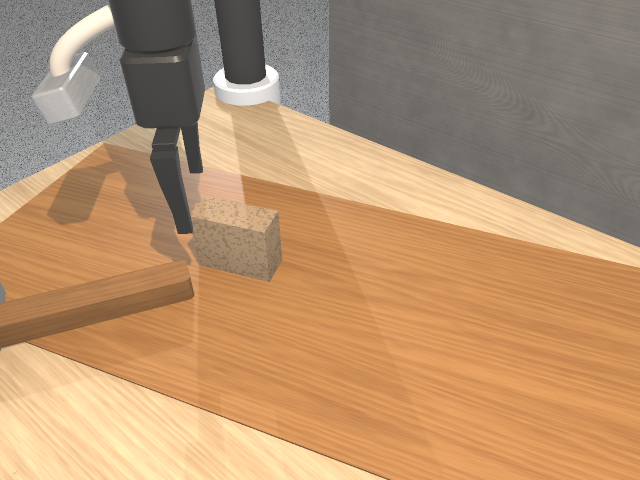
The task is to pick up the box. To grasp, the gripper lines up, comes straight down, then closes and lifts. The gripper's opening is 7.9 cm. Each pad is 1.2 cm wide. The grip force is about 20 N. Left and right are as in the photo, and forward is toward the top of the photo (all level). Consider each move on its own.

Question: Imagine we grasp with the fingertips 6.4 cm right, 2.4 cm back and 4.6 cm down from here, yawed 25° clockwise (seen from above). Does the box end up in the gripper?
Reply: Yes.

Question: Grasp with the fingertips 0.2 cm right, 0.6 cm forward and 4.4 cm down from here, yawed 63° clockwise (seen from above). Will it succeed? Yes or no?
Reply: No

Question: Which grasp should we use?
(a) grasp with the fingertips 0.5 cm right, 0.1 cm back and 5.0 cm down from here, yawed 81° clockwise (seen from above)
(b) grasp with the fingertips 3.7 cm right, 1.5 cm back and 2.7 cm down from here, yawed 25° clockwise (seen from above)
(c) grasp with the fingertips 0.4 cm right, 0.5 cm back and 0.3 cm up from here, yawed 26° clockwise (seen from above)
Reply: (b)
